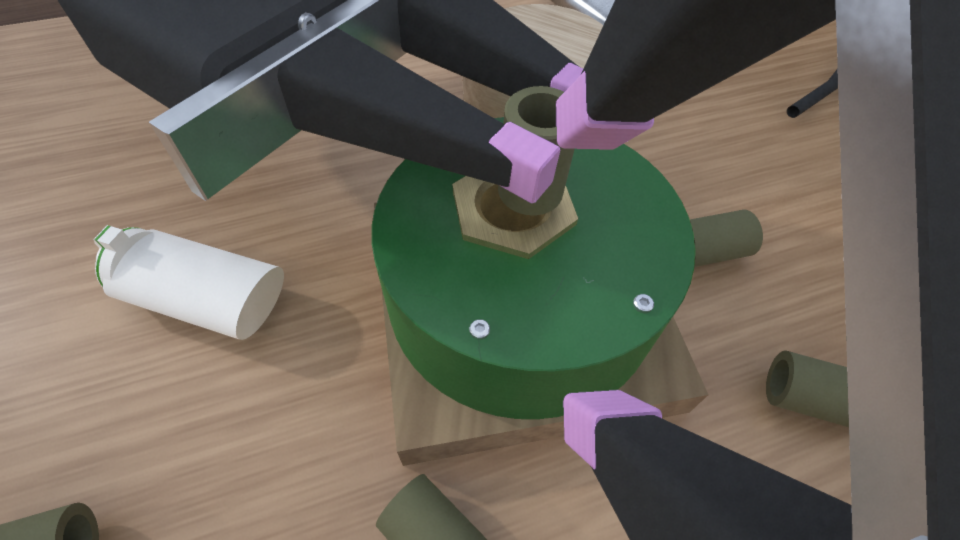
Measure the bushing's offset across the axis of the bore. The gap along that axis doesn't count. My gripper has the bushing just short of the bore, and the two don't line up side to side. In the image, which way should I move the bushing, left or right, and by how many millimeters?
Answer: Left, 4.4 mm

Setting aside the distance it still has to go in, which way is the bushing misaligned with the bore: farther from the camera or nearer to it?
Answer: Farther

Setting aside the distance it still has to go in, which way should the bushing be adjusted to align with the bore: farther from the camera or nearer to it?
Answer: Nearer

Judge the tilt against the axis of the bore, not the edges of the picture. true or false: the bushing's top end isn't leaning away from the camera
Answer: true
